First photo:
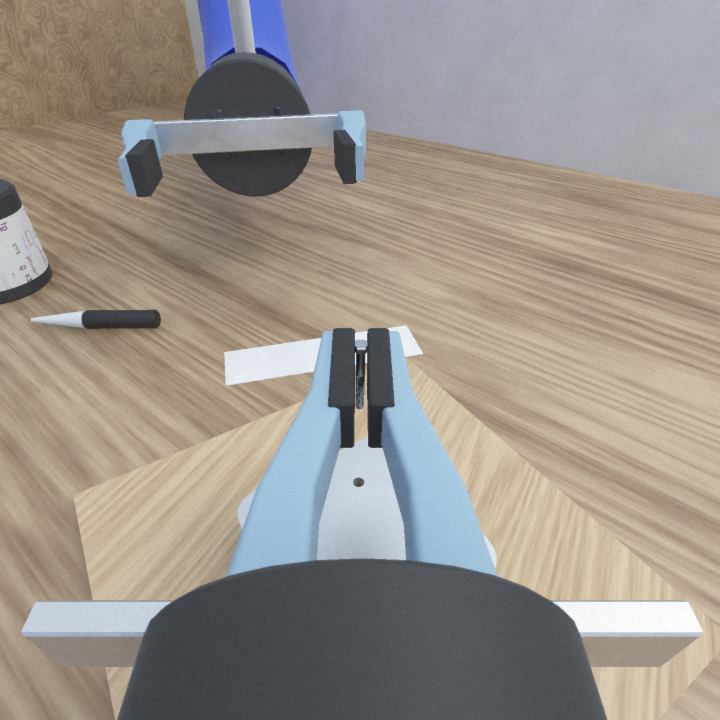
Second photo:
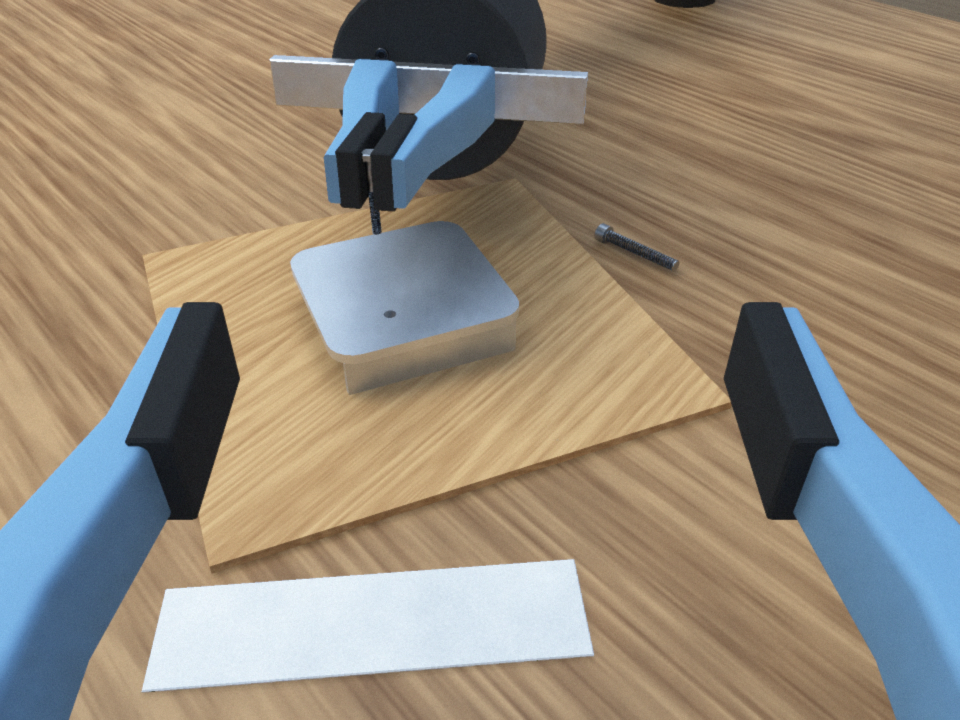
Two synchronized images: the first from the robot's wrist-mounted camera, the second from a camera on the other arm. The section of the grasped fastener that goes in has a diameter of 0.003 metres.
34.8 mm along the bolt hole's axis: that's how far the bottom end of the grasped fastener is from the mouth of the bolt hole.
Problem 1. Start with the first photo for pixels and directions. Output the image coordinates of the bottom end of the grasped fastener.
(359, 406)
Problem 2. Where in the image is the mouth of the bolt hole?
(358, 482)
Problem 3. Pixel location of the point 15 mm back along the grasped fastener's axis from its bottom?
(360, 373)
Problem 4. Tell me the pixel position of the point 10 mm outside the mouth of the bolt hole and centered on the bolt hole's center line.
(358, 464)
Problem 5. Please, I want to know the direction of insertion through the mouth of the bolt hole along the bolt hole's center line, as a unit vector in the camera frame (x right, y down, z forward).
[0.00, 0.79, 0.62]
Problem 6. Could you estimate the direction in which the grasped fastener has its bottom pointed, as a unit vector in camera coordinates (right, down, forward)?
[-0.02, 0.77, 0.64]
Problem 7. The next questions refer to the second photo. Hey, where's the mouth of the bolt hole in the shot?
(390, 314)
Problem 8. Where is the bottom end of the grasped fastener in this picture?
(377, 232)
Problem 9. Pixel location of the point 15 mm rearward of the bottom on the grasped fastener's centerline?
(372, 188)
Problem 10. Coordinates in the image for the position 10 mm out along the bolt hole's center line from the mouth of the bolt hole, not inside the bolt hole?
(387, 290)
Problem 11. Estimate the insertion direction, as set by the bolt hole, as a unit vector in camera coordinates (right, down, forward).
[0.01, 0.78, 0.63]
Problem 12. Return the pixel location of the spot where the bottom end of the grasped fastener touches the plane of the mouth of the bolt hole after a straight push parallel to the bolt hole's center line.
(385, 322)
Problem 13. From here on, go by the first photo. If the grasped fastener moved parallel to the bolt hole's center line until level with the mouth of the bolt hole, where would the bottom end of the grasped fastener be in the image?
(359, 472)
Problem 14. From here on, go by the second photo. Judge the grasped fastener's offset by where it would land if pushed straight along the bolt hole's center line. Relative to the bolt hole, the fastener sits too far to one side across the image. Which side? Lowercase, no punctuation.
left
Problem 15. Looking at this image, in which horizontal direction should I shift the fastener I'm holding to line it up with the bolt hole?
To the right.
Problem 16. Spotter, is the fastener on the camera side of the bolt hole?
Yes
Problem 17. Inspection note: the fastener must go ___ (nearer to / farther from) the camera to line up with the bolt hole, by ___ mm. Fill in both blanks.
Farther from, 4.3 mm
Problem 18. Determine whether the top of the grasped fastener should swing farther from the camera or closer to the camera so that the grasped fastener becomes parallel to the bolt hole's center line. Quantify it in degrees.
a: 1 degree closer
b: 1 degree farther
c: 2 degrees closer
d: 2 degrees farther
c
